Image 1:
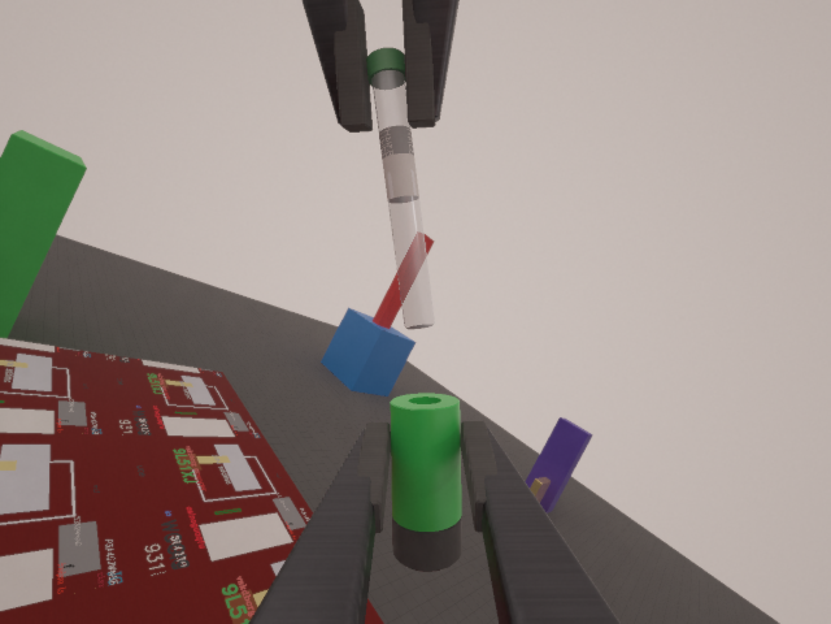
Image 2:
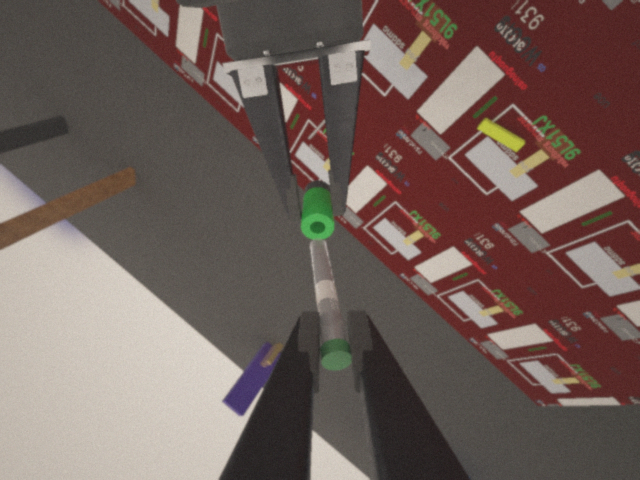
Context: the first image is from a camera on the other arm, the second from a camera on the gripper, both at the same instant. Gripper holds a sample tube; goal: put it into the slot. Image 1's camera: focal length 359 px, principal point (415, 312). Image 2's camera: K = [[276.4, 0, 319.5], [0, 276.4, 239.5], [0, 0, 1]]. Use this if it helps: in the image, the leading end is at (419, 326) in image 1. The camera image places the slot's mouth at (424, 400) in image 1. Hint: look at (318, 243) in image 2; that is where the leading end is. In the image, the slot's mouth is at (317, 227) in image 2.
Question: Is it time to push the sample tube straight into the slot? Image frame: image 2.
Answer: Not yet. Swing the sample tube's tail end 5° left and 7° farther from the camera, pivoting on its leading end. Move the sample tube 6.8 mm farther from the camera. Then push it straight in.
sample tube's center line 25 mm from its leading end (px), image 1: (410, 256)
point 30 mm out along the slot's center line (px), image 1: (423, 320)
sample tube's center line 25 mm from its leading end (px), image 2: (321, 266)
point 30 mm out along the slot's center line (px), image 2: (317, 253)
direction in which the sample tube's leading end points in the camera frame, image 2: [-0.09, -0.53, 0.84]
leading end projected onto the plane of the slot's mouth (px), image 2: (318, 220)
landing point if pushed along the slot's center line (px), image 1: (421, 404)

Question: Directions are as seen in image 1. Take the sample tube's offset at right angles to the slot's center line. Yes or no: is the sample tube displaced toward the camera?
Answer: Yes

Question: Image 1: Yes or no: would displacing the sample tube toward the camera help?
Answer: No
